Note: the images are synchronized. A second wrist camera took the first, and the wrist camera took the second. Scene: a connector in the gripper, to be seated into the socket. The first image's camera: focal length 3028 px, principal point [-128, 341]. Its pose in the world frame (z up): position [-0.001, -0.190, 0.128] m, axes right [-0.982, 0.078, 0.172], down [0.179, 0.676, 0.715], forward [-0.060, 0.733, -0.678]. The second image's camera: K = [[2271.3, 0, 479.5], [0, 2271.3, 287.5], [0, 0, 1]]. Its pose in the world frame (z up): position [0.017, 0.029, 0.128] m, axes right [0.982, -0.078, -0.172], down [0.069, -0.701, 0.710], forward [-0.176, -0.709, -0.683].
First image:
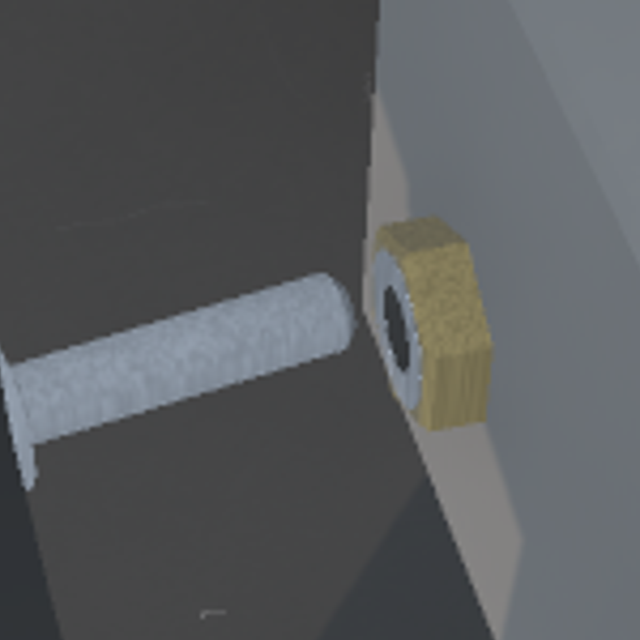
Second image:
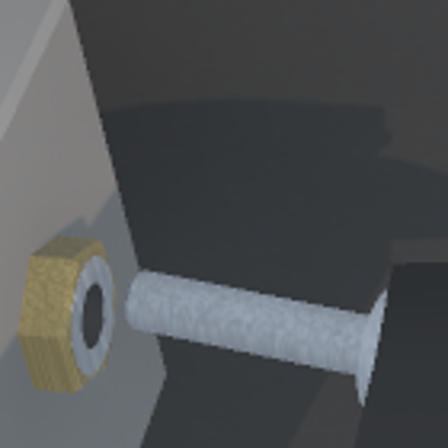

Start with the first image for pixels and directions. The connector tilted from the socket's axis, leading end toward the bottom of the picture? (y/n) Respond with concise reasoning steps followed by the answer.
Leading end at [343, 308]
10 mm back along its center line: [157, 364]
If it were straight, that would be at [147, 344]
The difference has a component of 21.8 px toward the bottom of the picture
At about 20.18 px/mm, that's 21.8 / 20.18 = 1.1 mm
Its rear end leans asin(1.1 / 10) = 6° that way, so its leading end points toward the top of the picture
Answer: No
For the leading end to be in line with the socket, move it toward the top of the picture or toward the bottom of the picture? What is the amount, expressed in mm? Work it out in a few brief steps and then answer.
Leading end at [343, 308], socket at [397, 329]
Gap along the axis ≈ 2.2 mm
Pushed straight in, it lands at [385, 300]
Its miss has a component of 30.5 px toward the top of the picture
Scale that way ≈ 20.09 px/mm
Offset = 30.5 / 20.09 = 1.5 mm
Answer: 1.5 mm down
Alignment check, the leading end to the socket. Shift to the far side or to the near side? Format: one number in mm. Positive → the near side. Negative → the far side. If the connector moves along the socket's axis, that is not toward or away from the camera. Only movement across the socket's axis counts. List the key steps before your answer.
The first image: leading end at [343, 308], socket at [397, 329]
The second image: leading end at [132, 297], socket at [92, 315]
Let g be the gap along the axis, d the offset away from the first image's camera, and s the offset downward in the first image
s ≈ -1.5 mm
In the first image it looks 2.4 mm out along the axis: 0.97 g + 0.23 d = 2.4
In the second image it looks -1.4 mm across the axis (down is positive): -0.99 d + 0.1 s = -1.4
Solving: g = 2.2 mm, d = 1.3 mm
Answer: 1.3
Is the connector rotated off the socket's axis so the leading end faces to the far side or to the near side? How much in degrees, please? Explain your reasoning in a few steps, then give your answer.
If it were straight, the connector would be seen about 78° from end-on
It's seen about 71° from end-on
Its rear end leans 78 - 71 = 7° to the near side, so its leading end points to the far side
Answer: 7° to the far side
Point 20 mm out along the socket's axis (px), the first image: [1, 402]
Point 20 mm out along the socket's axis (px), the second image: [382, 337]
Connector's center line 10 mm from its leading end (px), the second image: [267, 325]
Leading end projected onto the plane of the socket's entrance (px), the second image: [101, 295]
